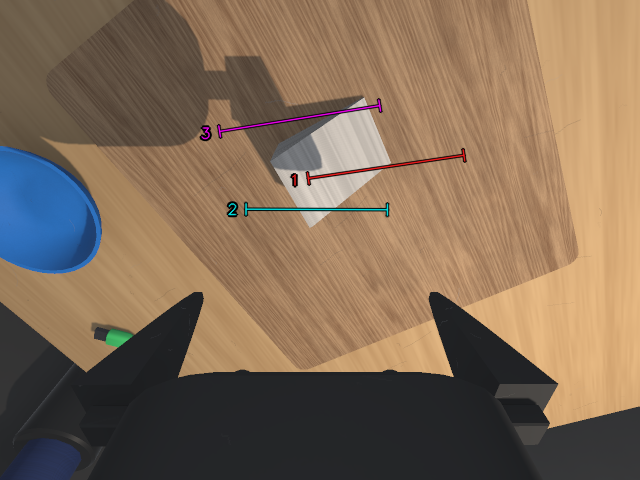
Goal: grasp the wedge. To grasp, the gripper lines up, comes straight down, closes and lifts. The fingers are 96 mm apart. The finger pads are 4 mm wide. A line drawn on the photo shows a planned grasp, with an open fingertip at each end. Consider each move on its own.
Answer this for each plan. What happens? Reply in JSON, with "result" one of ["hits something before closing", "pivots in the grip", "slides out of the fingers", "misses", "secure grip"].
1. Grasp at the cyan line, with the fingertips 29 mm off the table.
{"result": "slides out of the fingers"}
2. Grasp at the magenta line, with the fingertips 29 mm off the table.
{"result": "misses"}
